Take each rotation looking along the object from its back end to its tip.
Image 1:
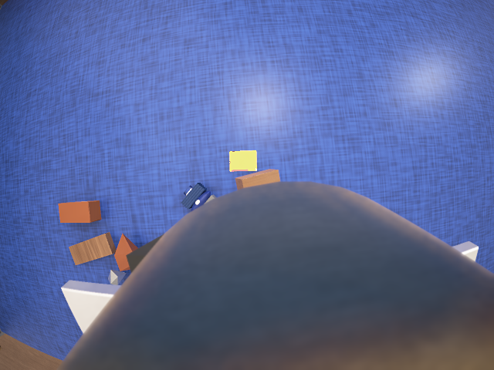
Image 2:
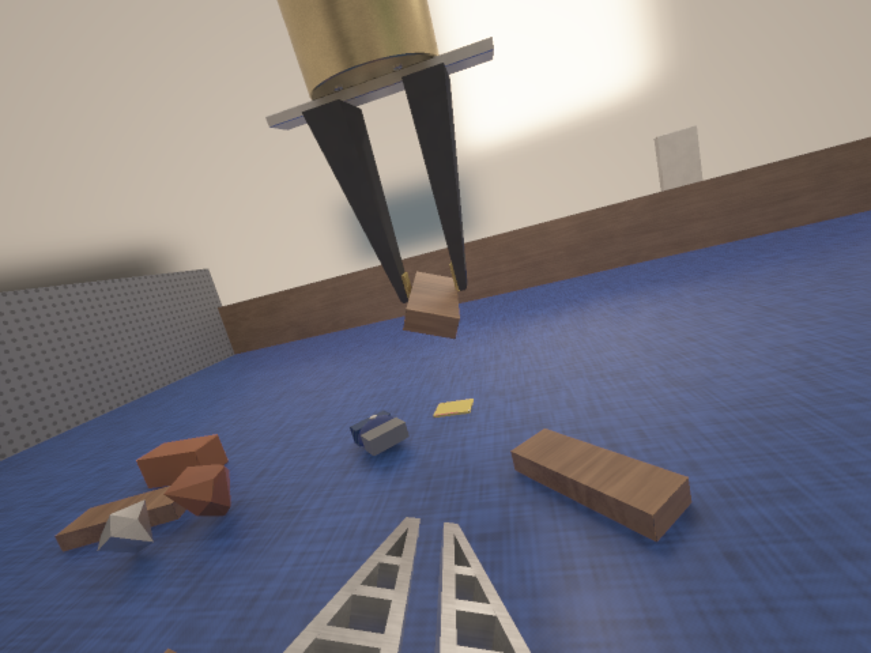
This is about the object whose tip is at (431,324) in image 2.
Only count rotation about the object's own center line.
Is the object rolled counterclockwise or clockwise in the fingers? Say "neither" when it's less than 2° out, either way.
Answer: Counterclockwise
